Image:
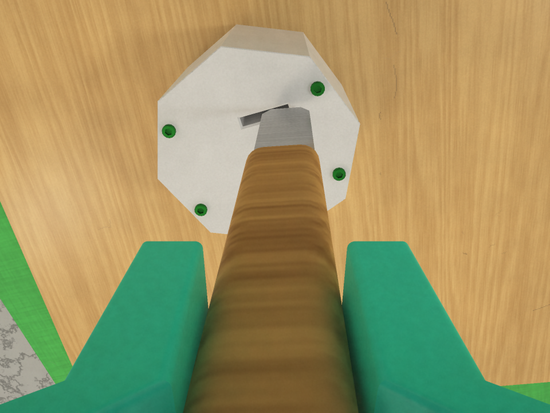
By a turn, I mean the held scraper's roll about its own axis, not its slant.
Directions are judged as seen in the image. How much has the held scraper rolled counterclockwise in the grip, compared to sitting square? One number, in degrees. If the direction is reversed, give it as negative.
5
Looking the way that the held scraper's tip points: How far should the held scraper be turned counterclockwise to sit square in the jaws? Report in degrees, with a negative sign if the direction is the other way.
-5
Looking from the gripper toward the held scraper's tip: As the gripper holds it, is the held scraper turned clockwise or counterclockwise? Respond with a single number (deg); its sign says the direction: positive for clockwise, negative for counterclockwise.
-5
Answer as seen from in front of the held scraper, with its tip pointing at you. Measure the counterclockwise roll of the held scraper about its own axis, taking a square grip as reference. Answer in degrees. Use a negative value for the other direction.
-5
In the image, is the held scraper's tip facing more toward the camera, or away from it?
Away
